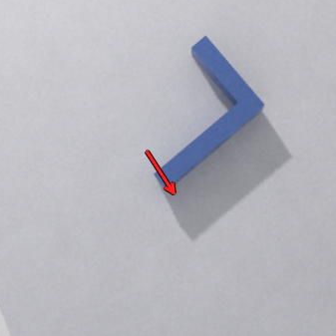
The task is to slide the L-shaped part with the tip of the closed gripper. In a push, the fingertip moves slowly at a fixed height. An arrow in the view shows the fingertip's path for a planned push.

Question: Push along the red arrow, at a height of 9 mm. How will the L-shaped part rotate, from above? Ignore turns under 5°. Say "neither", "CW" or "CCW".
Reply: CCW

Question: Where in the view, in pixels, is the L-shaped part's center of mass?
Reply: (213, 117)

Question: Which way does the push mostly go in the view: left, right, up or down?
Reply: down
